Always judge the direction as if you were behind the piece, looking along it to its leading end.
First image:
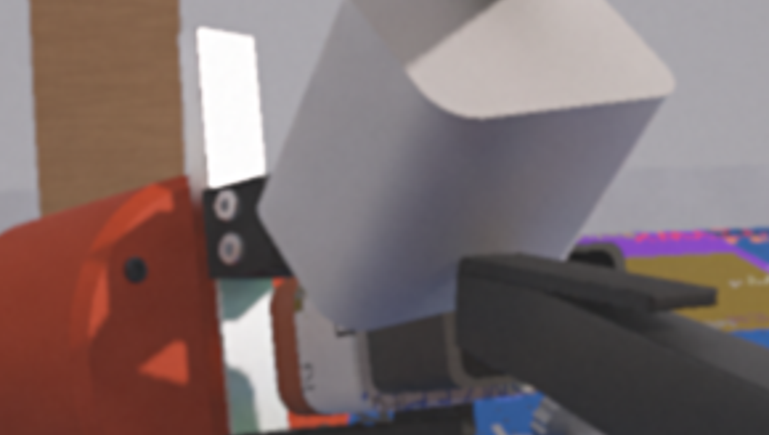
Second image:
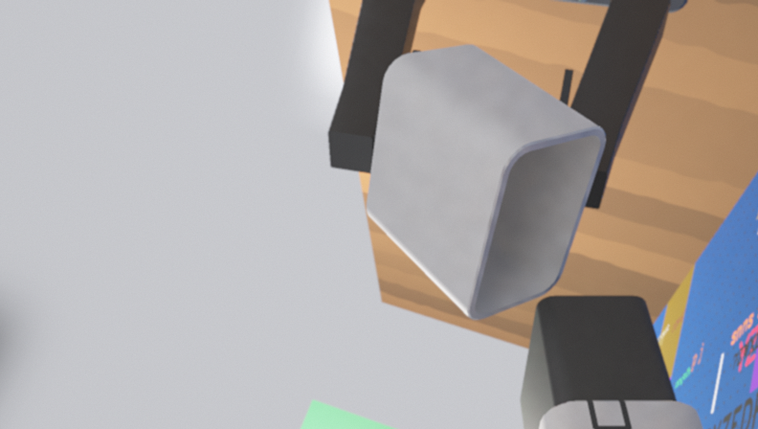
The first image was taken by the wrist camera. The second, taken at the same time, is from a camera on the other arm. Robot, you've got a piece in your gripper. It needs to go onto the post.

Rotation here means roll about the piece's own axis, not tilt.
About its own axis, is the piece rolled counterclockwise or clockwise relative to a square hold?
counterclockwise
